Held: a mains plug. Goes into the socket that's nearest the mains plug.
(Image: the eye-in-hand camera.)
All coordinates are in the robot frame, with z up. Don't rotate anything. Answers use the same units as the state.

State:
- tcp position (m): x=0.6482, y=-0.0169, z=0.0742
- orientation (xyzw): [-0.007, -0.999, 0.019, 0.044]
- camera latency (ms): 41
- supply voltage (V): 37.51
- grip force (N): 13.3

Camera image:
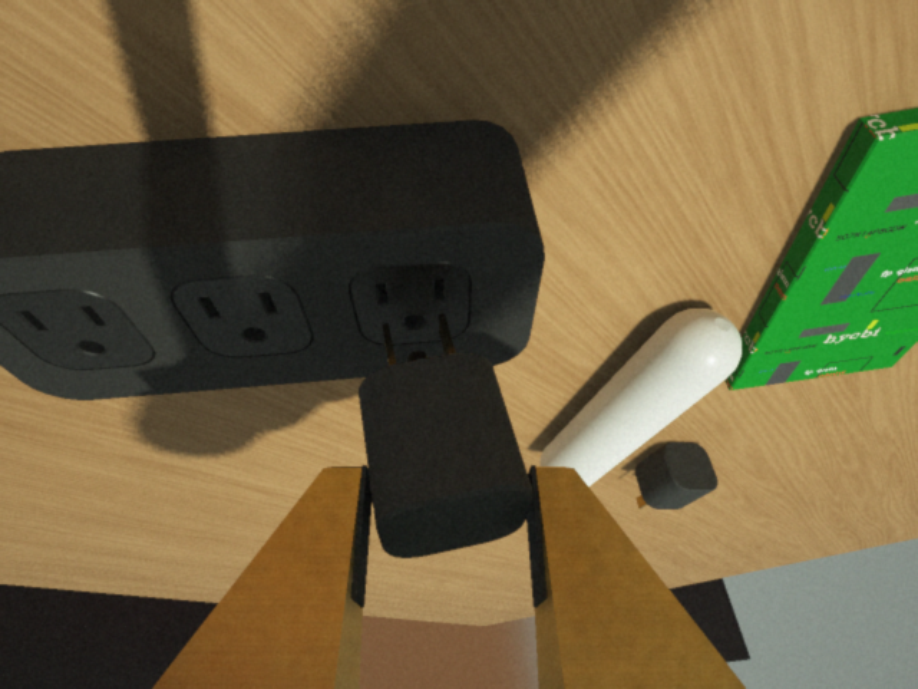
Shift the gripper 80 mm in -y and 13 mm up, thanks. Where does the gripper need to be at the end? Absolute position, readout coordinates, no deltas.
x=0.6482, y=-0.0969, z=0.0872
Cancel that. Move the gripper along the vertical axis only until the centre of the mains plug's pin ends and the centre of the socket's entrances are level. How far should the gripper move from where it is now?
x=0.0000, y=0.0000, z=-0.0046
